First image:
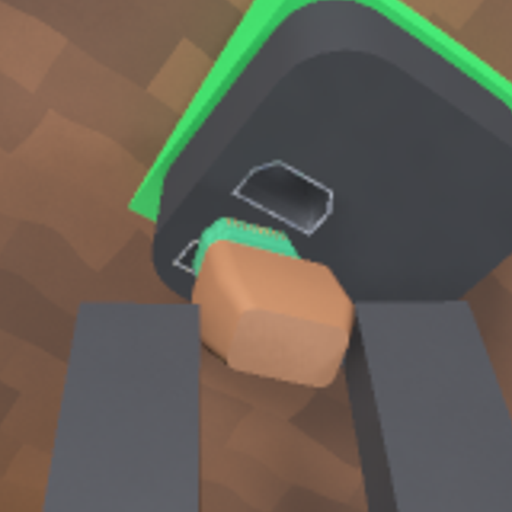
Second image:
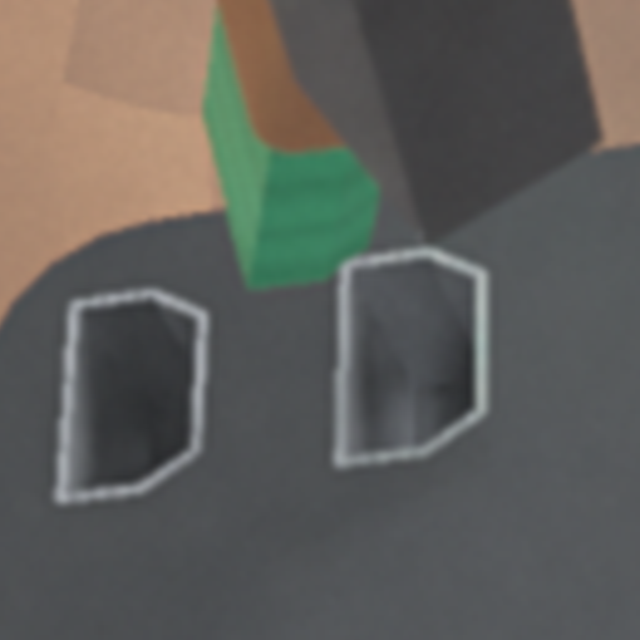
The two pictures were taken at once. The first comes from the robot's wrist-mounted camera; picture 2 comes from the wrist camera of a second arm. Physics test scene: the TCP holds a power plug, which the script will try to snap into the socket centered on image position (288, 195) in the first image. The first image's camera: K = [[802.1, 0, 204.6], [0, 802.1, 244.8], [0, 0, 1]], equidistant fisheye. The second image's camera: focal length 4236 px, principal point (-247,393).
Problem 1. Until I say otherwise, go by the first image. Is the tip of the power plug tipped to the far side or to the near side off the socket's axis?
Far side

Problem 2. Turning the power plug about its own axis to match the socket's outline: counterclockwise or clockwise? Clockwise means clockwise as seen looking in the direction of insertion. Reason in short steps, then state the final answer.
Across its tip, its midline runs from (200,237) to (288,260)
Matched to the socket, that would run from (205,227) to (283,270)
So it's rolled about 15° counterclockwise
Answer: Clockwise

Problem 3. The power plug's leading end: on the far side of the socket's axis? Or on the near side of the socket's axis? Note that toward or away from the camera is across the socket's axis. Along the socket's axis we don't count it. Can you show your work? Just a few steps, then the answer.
The first image: tip at (245,249), socket at (288,195)
The second image: tip at (286,194), socket at (411,352)
Let g be the gap along the axis, d the offset away from the first image's camera, and s the offset to the right in the first image
s ≈ -6.6 mm
In the first image it looks 7.7 mm out along the axis: 0.61 g + 0.79 d + 0.03 s = 7.7
In the second image it looks -2.2 mm across the axis (right is positive): -0.98 d + 0.19 s = -2.2
Solving: g = 11.7 mm, d = 1.0 mm
Answer: Far side

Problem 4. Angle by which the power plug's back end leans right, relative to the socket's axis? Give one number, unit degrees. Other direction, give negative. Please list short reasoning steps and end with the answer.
Tip at (245,249)
30 mm back along its center line: (283,338)
If it were straight, that would be at (239,412)
The difference has a component of 44.5 px right
At about 8.53 px/mm, that's 44.5 / 8.53 = 5.2 mm
Its back end leans asin(5.2 / 30) = 10° that way, so its tip points left
Answer: 10

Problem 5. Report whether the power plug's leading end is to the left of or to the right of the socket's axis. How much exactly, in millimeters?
Left, 6.6 mm
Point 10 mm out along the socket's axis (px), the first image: (290,236)
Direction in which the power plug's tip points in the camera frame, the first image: [-0.10, -0.33, 0.94]
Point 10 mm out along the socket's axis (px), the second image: (365,266)
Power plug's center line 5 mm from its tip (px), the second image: (295,143)
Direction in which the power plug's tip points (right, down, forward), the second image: [0.00, 0.58, 0.82]
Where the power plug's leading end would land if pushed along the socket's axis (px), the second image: (342,296)
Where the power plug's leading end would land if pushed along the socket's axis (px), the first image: (246,200)
